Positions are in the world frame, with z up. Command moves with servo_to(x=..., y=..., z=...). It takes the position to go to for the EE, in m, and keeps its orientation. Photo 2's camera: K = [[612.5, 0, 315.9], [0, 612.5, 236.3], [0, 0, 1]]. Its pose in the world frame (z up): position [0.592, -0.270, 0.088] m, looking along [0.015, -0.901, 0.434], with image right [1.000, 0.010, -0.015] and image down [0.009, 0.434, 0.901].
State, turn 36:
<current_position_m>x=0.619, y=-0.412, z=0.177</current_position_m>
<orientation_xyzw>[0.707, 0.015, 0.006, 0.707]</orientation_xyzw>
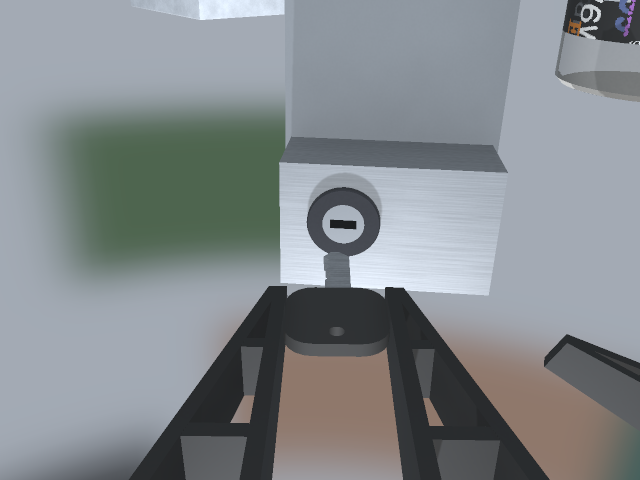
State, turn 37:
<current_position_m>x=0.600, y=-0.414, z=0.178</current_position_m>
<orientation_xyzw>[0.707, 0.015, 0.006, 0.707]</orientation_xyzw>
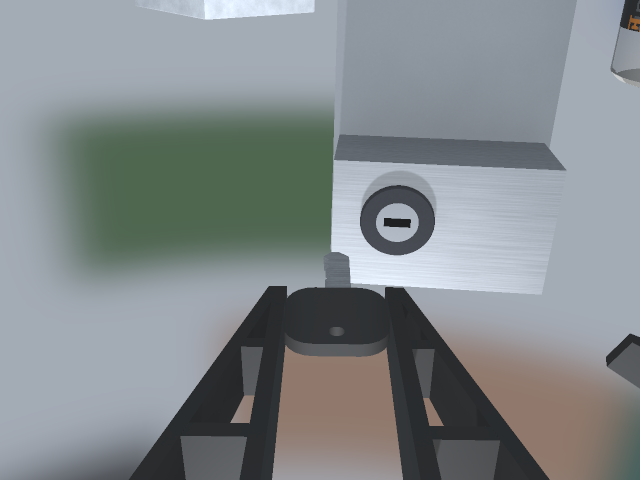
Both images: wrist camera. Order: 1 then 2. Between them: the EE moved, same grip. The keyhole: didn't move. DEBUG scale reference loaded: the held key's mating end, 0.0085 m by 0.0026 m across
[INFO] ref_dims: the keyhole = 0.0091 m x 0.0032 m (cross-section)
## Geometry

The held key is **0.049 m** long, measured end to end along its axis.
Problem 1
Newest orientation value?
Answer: [0.707, 0.015, 0.006, 0.707]
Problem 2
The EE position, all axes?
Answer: x=0.600, y=-0.414, z=0.178
